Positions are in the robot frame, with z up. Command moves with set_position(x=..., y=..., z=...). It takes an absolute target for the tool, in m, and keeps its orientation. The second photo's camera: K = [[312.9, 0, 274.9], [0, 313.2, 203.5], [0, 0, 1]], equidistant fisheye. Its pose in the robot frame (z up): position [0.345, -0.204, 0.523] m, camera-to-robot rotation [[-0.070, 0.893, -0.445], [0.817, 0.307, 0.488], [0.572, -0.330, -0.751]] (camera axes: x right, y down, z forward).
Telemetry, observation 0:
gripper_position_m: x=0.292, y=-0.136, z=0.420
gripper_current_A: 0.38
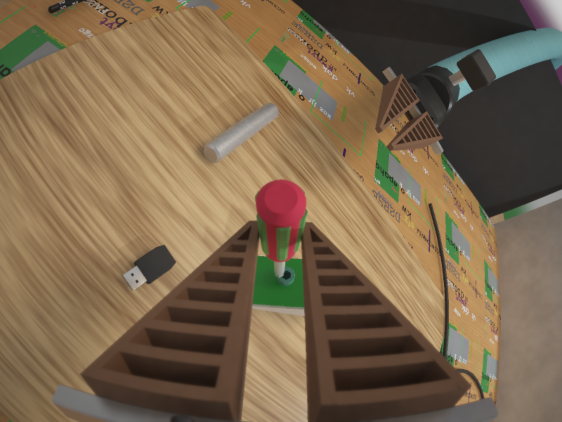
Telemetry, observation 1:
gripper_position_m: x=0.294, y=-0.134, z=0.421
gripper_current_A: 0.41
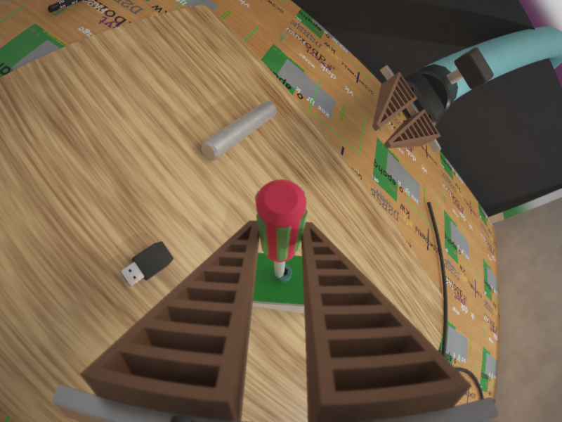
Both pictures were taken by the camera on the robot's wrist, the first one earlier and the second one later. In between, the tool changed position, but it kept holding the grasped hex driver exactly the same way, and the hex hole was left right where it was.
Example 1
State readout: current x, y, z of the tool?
x=0.294, y=-0.134, z=0.421
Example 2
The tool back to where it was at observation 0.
set_position(x=0.292, y=-0.136, z=0.420)
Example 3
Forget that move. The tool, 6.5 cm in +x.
set_position(x=0.359, y=-0.134, z=0.421)
